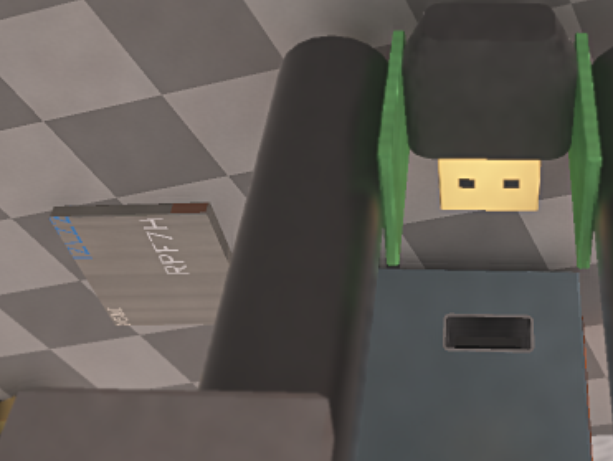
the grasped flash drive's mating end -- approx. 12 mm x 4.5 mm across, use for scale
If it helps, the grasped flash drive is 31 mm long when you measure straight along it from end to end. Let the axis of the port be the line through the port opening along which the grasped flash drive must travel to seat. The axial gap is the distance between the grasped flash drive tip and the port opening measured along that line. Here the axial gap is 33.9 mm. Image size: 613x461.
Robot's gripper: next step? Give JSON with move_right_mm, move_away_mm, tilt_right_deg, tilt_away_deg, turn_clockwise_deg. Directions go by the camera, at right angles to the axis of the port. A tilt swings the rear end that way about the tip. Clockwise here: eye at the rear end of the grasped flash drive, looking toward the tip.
{"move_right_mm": 0.1, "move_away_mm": -0.1, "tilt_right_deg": 0, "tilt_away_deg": 0, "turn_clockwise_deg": 0}
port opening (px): (488,332)
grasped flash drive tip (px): (489,195)
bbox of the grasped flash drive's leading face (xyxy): [440, 180, 538, 212]
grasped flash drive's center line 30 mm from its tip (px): (489,26)
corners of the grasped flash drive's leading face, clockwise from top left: (441,180), (537,181), (538,212), (440,210)
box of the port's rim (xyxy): [445, 316, 531, 350]
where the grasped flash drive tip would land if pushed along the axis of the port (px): (487,332)
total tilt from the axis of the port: 0°
